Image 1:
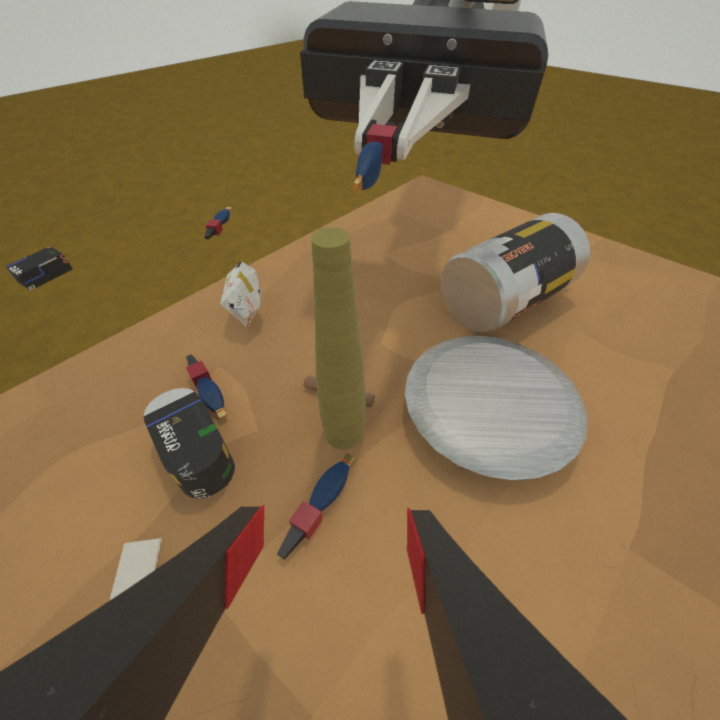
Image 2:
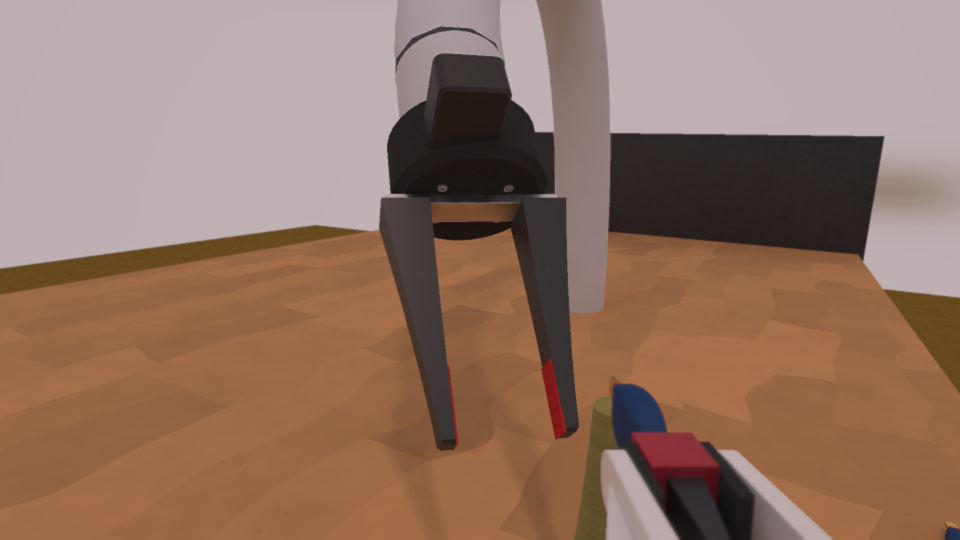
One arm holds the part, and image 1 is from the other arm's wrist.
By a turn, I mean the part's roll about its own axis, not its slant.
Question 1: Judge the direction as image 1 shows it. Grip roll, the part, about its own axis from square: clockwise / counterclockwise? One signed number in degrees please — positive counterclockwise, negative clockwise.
0
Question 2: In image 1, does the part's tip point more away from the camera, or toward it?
toward
